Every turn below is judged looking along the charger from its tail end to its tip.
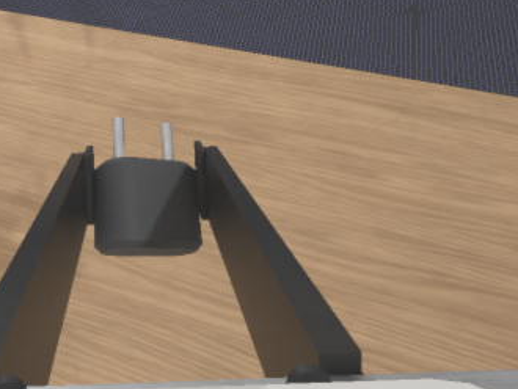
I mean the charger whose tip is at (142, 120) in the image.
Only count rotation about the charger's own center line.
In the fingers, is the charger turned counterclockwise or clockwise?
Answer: clockwise
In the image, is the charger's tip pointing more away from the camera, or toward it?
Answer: away
